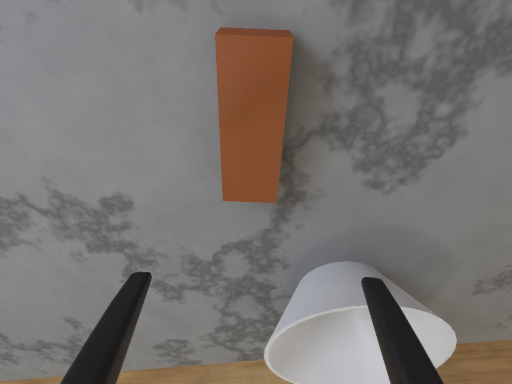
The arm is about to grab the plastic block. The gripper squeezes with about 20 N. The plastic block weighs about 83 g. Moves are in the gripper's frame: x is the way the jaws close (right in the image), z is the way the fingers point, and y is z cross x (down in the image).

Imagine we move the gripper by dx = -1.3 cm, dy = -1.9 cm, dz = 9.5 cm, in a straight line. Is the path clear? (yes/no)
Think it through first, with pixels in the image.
Path of the gripper's tip: [256, 277] to [238, 127]
Height above the table: 11.1 cm to 1.7 cm
Nothing is in the way.
Answer: yes
